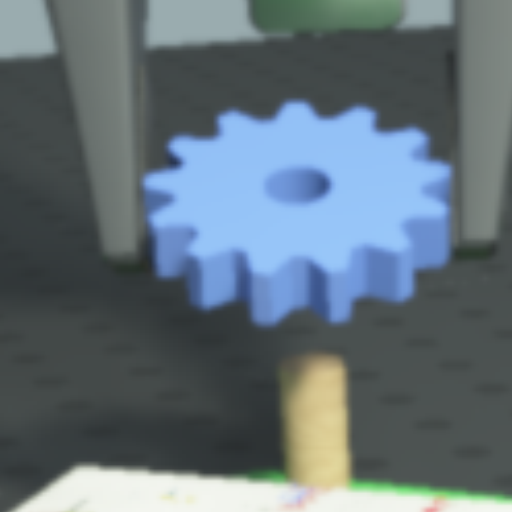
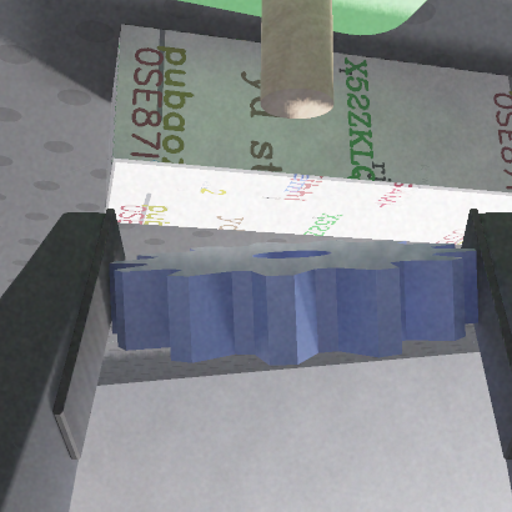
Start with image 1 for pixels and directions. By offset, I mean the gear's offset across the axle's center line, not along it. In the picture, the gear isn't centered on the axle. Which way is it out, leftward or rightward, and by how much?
Leftward, 0.9 mm

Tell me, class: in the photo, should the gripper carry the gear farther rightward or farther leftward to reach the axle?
It should carry it farther rightward.

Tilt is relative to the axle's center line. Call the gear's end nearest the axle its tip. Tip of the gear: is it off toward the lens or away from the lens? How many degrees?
Away from the lens, 18°

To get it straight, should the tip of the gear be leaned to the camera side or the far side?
Lean it 18° to the camera side.

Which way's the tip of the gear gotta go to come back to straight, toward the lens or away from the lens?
Toward
